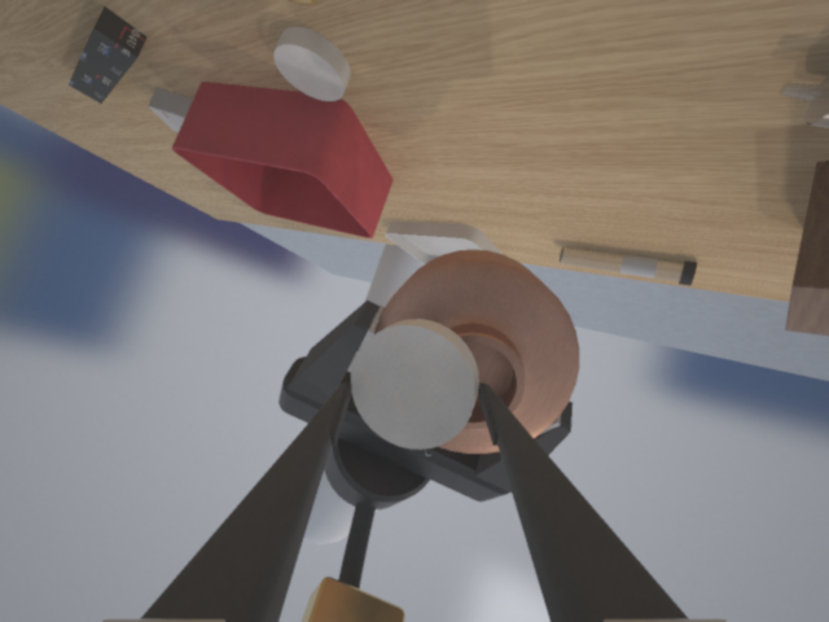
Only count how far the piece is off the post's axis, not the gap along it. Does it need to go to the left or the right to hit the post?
right

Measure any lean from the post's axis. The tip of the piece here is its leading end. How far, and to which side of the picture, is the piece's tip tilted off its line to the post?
9.0° to the right

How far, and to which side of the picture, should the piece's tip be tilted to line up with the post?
9.0° to the left

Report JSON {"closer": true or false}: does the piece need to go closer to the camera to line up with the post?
{"closer": false}

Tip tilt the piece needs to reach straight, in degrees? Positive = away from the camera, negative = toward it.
-3.5°

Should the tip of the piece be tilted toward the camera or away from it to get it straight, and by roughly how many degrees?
Toward the camera, 3.5°
